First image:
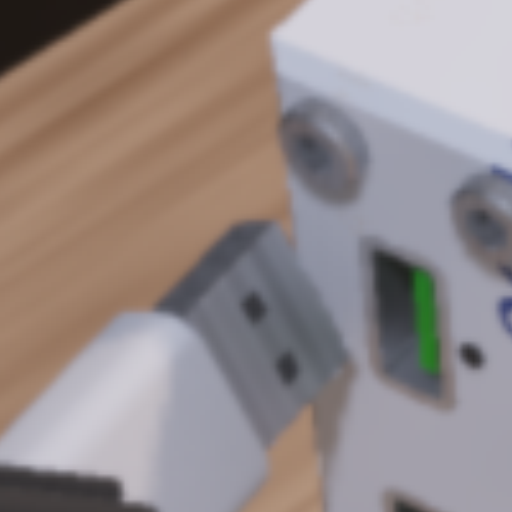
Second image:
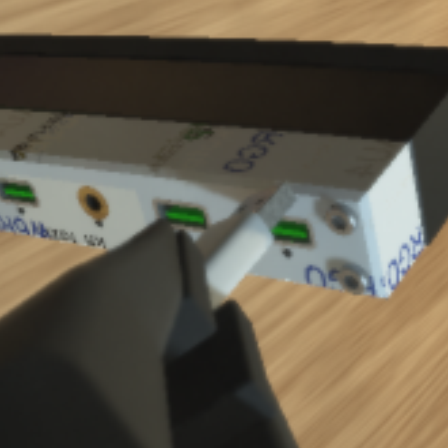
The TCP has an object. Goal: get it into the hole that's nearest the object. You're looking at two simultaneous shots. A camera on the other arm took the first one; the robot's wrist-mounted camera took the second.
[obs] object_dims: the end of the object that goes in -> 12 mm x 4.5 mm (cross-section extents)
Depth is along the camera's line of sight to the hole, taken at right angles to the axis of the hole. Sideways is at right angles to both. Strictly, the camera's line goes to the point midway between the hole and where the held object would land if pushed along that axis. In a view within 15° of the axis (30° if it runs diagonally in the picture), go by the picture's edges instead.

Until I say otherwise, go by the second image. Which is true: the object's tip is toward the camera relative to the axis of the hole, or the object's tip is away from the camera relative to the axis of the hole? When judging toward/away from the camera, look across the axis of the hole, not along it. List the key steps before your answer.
The second image: leading end at (271, 198), hole at (282, 230)
The first image: leading end at (294, 287), hole at (408, 324)
Let g be the gap along the axis, d the offset away from the second image's camera, and s the offset to the right in the second image
s ≈ -5.9 mm
In the second image it looks -3.3 mm out along the axis: 0.74 g + 0.68 d + 0.01 s = -3.3
In the first image it looks -7.5 mm across the axis (right is positive): 0.97 d + 0.24 s = -7.5
Solving: g = 1.4 mm, d = -6.3 mm
=> Toward
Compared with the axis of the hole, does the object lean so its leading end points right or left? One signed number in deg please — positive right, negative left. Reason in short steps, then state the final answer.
Leading end at (271, 198)
20 mm back along its center line: (219, 258)
If it were straight, that would be at (218, 255)
The difference has a component of 2.4 px right
At about 5.41 px/mm, that's 2.4 / 5.41 = 0.4 mm
Its back end leans asin(0.4 / 20) = 1° that way, so its leading end points left
=> -1
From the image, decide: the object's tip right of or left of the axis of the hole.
Left
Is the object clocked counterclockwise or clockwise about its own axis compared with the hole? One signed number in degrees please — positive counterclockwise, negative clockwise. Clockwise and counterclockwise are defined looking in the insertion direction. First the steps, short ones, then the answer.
Across its leading end, its midline runs from (265, 189) to (278, 207)
Matched to the hole, that would run from (269, 188) to (274, 207)
So it's rolled about 27° counterclockwise
=> 27
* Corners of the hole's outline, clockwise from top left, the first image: (370, 244), (434, 272), (444, 402), (382, 374)
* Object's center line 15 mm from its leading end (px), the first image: (170, 422)
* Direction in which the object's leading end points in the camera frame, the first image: [0.55, -0.58, 0.60]
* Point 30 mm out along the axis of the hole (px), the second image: (202, 320)
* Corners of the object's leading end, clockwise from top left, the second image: (245, 197), (285, 180), (298, 198), (258, 215)
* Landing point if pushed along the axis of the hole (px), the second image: (275, 194)
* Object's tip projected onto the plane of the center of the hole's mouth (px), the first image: (306, 275)
